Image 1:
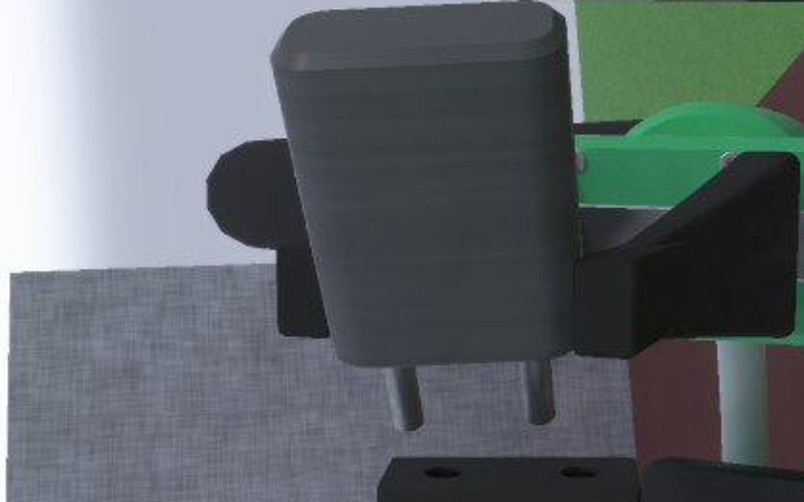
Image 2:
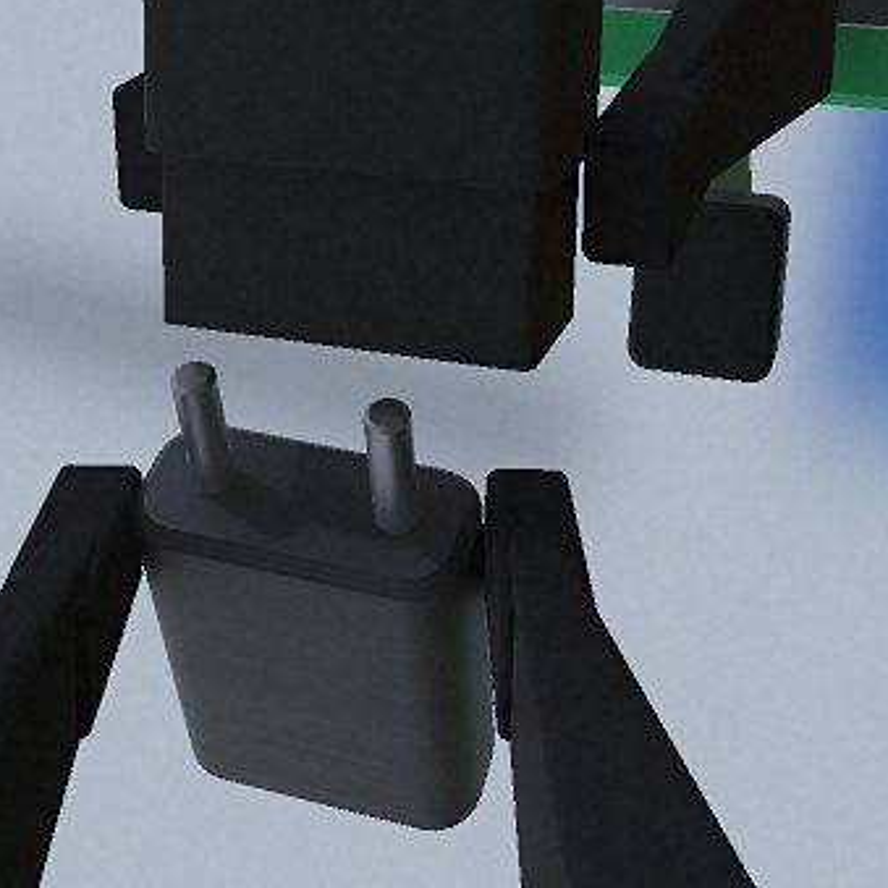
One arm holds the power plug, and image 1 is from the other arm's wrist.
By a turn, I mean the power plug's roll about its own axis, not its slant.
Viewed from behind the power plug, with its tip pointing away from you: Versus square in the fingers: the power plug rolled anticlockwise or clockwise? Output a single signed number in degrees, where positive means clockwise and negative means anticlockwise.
-17
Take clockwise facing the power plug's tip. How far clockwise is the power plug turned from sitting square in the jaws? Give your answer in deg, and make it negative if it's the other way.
+17
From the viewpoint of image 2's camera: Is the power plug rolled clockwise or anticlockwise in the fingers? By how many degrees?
clockwise, 17 degrees
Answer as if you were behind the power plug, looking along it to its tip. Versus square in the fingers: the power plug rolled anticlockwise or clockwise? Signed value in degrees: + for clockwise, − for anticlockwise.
-17
